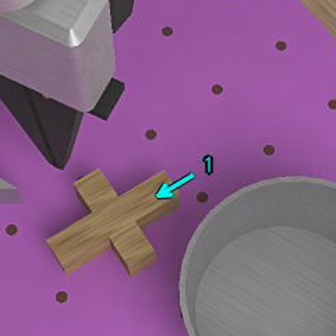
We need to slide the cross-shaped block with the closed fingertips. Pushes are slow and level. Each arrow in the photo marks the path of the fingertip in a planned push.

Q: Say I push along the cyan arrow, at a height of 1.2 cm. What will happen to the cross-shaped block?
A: It slides along with almost no turn.
